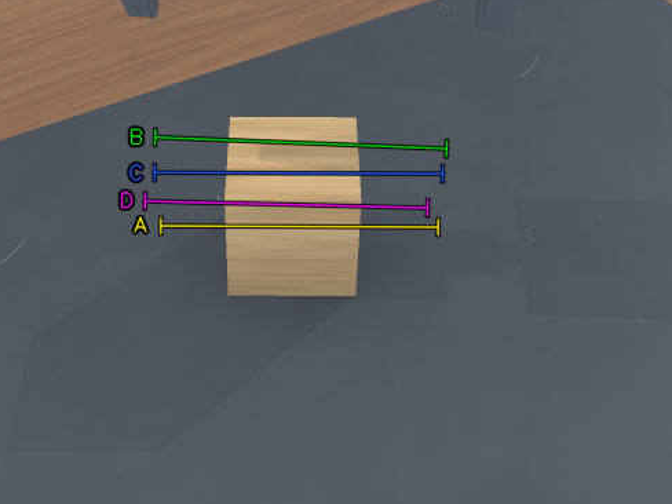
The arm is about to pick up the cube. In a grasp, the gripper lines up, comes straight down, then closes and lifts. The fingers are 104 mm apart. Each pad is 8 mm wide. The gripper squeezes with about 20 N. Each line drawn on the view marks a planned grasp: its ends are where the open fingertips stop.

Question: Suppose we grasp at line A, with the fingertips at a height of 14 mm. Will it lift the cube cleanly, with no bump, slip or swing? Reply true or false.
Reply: true
